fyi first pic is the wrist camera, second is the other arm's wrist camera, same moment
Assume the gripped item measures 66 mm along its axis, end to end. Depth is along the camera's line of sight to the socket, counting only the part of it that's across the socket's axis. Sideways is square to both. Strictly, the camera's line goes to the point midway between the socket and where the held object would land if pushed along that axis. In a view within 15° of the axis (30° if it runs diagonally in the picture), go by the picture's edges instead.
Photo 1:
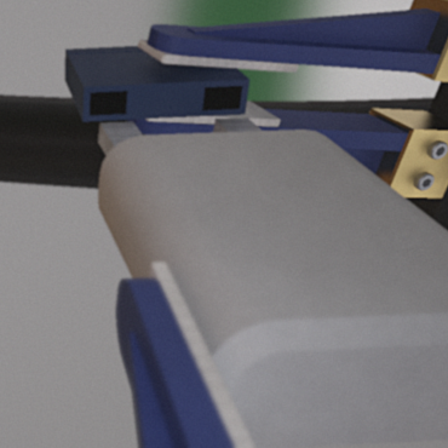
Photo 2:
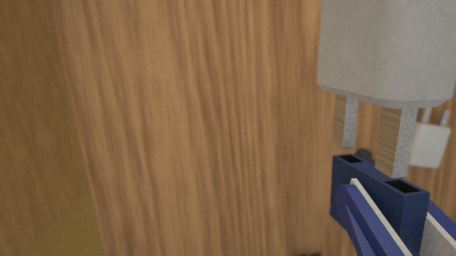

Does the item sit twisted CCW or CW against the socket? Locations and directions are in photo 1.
It sits twisted 2° CW.
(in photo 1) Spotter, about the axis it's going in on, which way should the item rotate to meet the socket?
Counterclockwise
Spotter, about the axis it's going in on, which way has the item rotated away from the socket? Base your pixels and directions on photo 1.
Clockwise
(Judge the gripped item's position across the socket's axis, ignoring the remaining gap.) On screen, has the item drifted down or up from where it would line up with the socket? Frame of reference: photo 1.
Down
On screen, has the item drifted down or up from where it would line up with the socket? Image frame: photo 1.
Down
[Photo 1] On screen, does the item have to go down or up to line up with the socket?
Up
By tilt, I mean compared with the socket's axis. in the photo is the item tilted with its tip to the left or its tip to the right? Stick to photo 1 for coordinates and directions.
left
